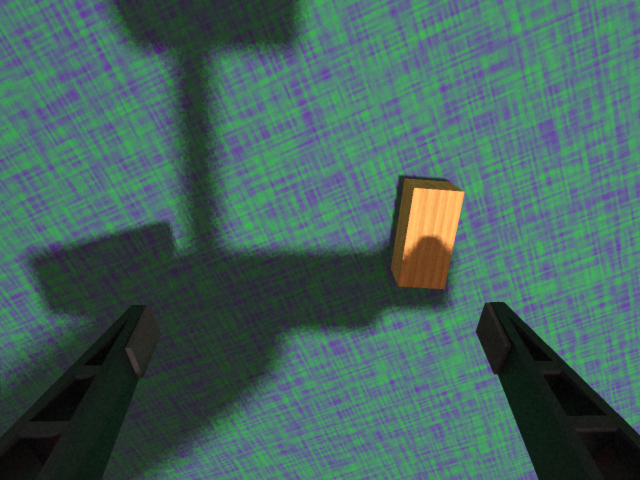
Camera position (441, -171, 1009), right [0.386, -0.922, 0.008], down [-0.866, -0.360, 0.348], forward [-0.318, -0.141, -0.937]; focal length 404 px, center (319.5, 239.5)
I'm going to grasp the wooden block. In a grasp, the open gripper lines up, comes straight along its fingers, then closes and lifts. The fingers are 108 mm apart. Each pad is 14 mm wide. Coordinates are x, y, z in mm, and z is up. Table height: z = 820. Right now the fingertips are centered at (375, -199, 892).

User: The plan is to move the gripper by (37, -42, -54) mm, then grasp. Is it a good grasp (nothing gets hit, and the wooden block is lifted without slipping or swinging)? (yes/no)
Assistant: yes
